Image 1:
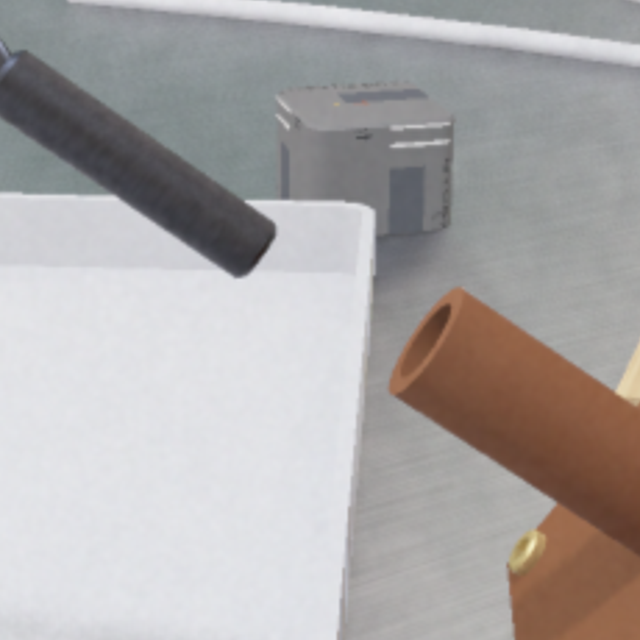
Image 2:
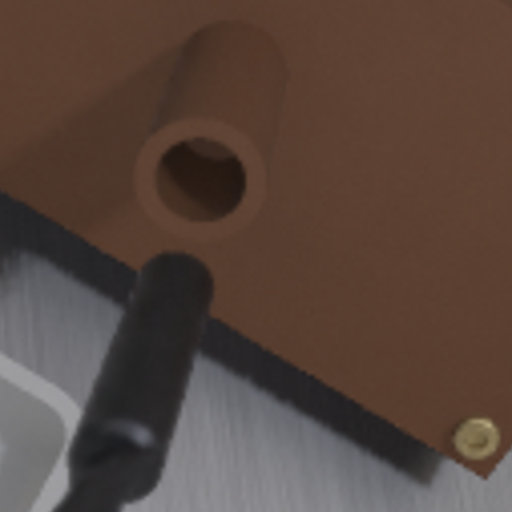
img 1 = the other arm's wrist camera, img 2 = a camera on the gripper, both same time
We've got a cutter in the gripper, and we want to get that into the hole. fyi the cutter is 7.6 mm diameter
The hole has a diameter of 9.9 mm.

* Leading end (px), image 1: [261, 254]
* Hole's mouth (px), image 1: [425, 340]
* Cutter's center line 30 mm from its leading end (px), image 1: [30, 96]
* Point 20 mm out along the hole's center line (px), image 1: [279, 243]
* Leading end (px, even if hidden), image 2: [176, 284]
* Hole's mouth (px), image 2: [200, 180]
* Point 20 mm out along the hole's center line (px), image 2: [177, 258]
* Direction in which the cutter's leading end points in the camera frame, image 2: [0.01, -0.29, 0.96]
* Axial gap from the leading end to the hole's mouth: 21.1 mm
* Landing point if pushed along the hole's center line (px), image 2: [200, 199]
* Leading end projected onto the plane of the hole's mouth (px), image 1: [416, 356]
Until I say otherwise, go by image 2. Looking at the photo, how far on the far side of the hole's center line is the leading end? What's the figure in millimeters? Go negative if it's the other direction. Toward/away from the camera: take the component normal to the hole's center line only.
2.1
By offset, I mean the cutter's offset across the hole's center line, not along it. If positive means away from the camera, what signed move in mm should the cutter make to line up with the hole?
-2.1 mm
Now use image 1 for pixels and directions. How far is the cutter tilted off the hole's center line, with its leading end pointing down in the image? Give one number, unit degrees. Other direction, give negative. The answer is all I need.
1
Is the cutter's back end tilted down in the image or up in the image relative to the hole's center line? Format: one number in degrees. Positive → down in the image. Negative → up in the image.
-1
